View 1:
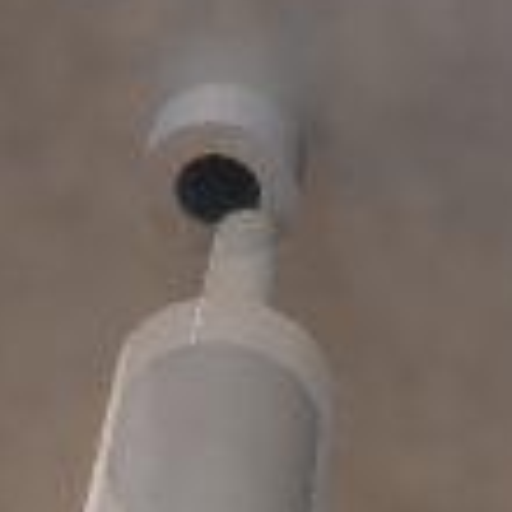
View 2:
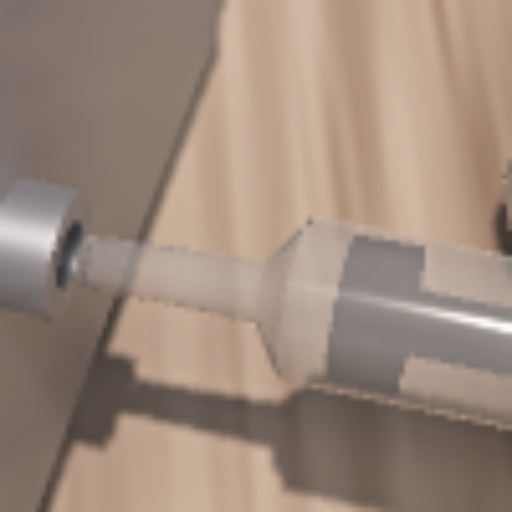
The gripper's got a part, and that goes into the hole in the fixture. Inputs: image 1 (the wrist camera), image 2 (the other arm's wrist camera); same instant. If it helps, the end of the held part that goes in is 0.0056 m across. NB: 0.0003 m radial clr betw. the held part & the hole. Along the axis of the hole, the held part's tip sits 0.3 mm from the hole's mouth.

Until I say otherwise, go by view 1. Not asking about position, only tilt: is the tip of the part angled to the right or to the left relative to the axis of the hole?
Left
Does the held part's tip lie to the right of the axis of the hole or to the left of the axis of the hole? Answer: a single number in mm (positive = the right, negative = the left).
2.8
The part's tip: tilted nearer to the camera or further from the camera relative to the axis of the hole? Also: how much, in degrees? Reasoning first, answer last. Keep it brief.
If it were straight, the part would be seen about 34° from end-on
It's seen about 32° from end-on
Its tail end leans 34 - 32 = 2° nearer to the camera, so its tip points further from the camera
Answer: 2° further
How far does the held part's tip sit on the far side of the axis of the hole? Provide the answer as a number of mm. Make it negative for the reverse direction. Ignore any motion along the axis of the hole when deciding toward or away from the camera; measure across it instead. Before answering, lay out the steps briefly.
View 1: tip at (247, 236), hole at (218, 192)
View 2: tip at (83, 260), hole at (69, 255)
Let g be the gap along the axis, d the offset away from view 1's camera, and s the offset to the right in view 1
s ≈ 2.8 mm
In view 1 it looks 2.6 mm out along the axis: 0.55 g + 0.84 d - 0.01 s = 2.6
In view 2 it looks 1.3 mm out along the axis: 0.97 g + 0.18 d + 0.18 s = 1.3
Solving: g = 0.3 mm, d = 2.9 mm
Answer: 2.9
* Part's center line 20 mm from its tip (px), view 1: (223, 396)
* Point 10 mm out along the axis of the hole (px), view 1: (199, 270)
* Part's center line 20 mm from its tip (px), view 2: (304, 300)
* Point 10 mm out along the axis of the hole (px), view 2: (180, 280)
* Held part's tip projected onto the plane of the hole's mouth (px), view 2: (80, 259)
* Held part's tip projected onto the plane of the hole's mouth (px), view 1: (248, 234)
